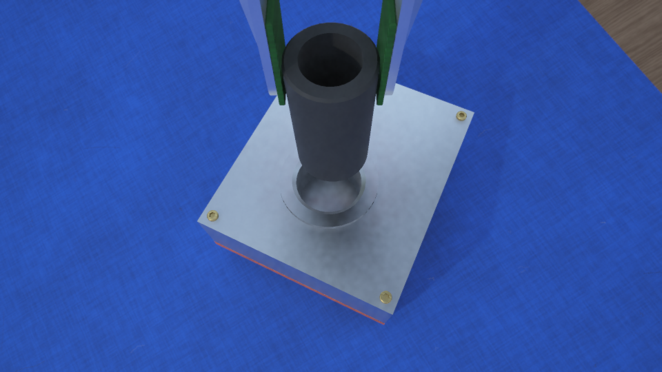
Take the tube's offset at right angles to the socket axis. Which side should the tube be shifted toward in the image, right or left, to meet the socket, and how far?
Left, 2 mm
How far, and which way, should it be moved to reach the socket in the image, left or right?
2 mm left
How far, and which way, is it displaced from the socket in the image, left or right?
2 mm right
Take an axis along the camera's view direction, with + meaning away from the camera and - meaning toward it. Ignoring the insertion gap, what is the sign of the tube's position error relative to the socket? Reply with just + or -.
+
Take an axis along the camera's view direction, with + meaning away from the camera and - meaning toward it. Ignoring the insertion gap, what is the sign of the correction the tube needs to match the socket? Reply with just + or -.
-
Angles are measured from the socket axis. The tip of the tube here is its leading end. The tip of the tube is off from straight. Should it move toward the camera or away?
toward
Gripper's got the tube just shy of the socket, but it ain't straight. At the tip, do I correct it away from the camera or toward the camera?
Toward
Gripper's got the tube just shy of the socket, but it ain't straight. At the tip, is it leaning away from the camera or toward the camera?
Away
